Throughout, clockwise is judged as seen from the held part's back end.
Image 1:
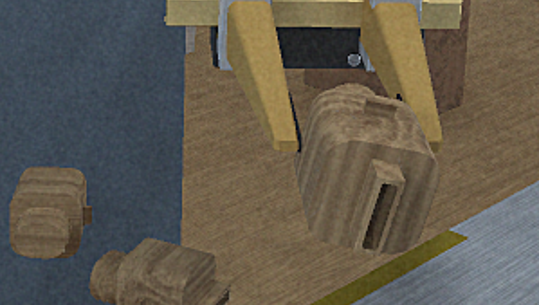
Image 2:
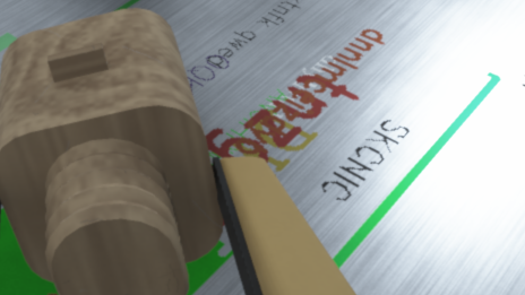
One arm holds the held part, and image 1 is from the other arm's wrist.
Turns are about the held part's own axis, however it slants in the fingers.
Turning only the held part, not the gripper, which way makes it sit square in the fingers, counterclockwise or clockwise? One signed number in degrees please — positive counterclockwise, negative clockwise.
-12
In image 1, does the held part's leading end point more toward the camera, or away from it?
toward
